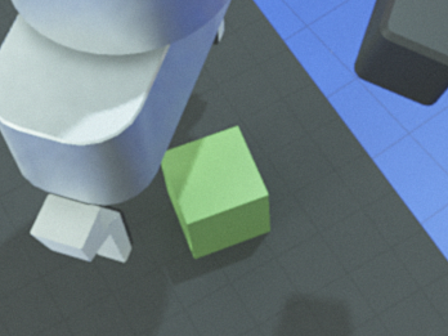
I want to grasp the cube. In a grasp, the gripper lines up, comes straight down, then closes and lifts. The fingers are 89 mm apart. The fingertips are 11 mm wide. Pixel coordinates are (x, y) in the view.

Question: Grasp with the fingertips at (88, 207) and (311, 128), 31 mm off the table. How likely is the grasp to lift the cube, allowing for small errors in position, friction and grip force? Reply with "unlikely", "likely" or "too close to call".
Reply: too close to call
